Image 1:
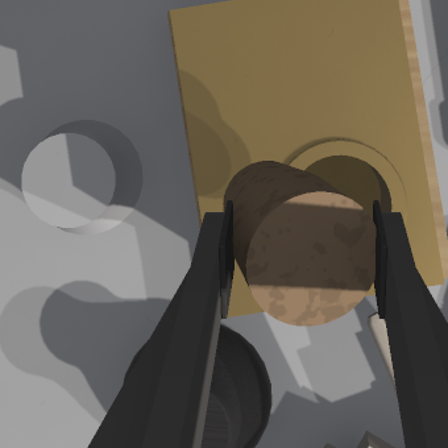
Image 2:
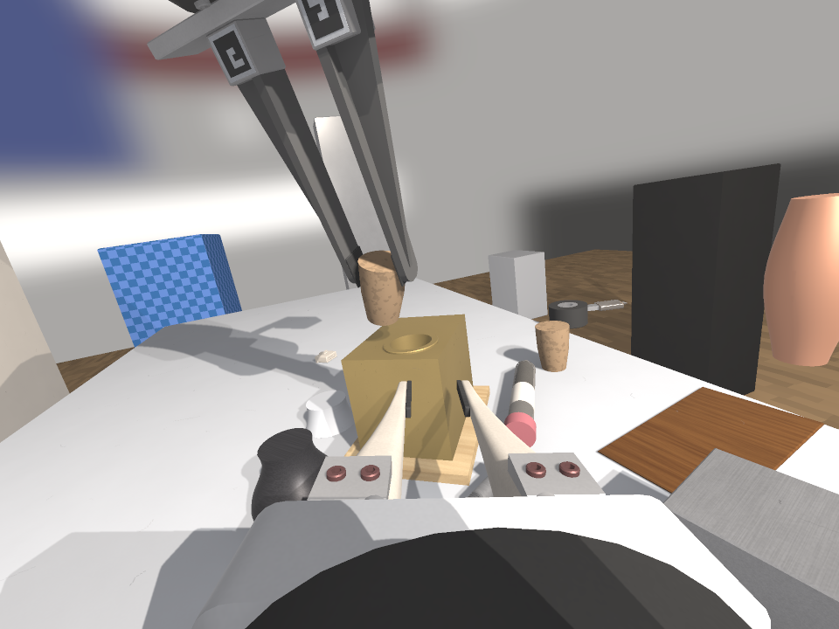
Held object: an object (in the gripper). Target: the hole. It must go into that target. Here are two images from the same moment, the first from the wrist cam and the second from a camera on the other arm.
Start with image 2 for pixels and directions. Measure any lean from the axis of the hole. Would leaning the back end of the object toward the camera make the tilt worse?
Yes

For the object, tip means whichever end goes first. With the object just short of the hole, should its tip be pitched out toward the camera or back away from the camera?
Out toward the camera

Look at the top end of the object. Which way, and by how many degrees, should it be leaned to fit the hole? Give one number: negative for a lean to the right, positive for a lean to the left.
+8°

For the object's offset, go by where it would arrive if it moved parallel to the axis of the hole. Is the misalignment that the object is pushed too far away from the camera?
Yes

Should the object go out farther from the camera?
No

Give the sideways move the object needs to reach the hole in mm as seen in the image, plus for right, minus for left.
+13 mm

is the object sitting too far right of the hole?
no
